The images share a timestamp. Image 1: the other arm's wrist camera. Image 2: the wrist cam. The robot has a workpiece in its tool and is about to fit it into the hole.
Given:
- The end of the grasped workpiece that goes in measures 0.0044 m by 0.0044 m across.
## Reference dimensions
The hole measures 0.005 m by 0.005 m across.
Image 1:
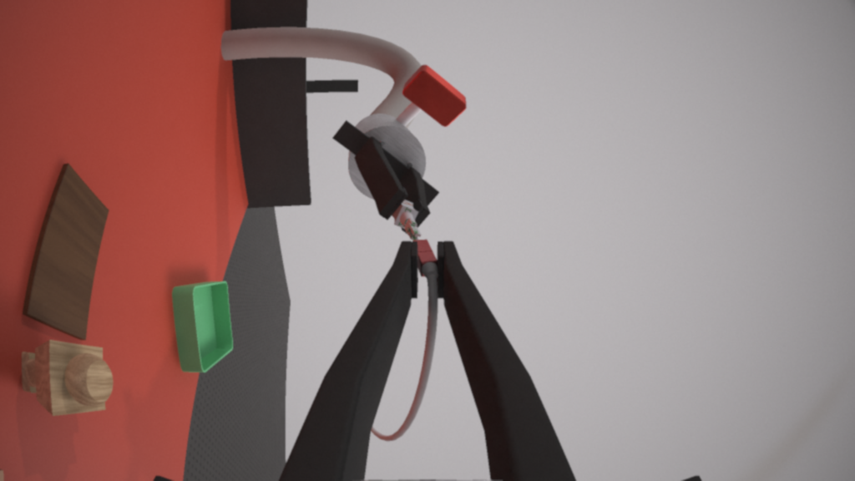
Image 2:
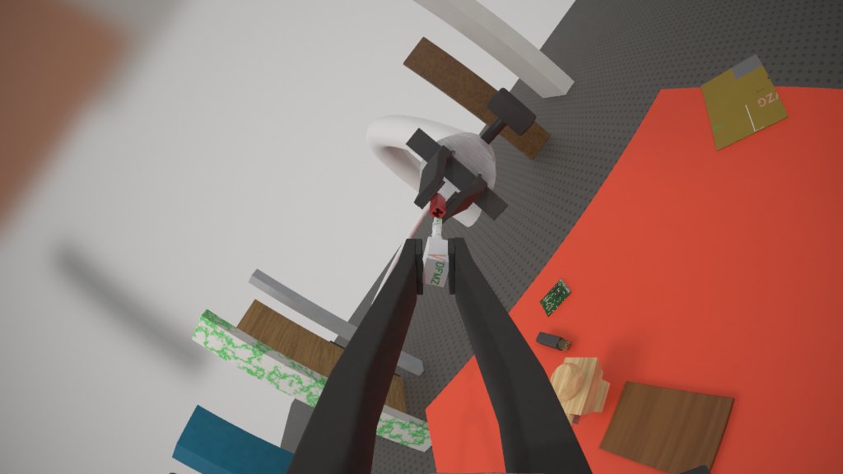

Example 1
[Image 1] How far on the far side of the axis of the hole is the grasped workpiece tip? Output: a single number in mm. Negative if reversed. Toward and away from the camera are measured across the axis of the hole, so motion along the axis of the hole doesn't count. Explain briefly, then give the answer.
Image 1: tip at [416, 237], hole at [420, 246]
Image 2: tip at [437, 221], hole at [437, 213]
Let g be the gap along the axis, d the offset away from image 1's camera, and s the offset to the right in image 1
s ≈ 0.0 mm
In image 1 it looks 5.4 mm out along the axis: 0.44 g - 0.9 d = 5.4
In image 2 it looks 4.6 mm out along the axis: 0.37 g + 0.49 d - 0.79 s = 4.6
Solving: g = 12.4 mm, d = 0.0 mm
Answer: 0.0
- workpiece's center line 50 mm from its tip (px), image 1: [402, 210]
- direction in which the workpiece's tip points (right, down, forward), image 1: [0.21, 0.36, -0.91]
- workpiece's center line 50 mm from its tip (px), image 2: [435, 270]
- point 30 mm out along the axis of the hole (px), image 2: [437, 234]
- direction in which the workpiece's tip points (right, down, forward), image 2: [0.05, -0.47, 0.88]
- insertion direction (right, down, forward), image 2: [0.05, -0.43, 0.90]
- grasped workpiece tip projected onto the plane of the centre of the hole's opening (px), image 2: [437, 213]
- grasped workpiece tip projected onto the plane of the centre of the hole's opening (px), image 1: [420, 246]
